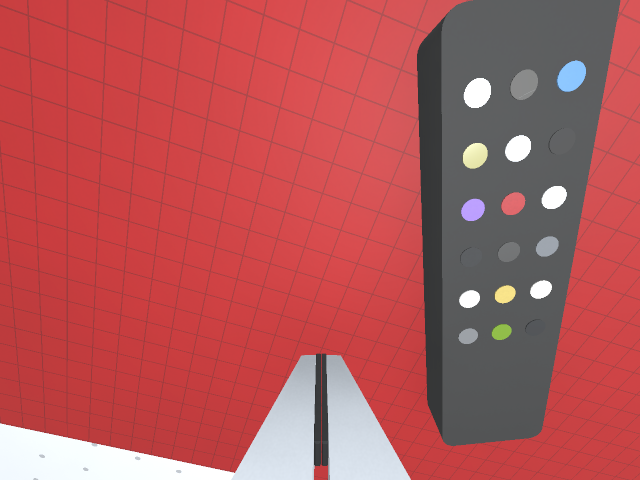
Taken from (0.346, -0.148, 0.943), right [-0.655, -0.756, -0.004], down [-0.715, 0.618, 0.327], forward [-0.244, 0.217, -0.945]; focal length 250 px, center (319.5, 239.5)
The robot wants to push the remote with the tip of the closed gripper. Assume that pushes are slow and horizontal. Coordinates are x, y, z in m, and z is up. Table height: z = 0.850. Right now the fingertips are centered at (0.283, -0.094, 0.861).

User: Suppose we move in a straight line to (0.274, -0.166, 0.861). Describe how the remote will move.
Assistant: It slides along with almost no turn.
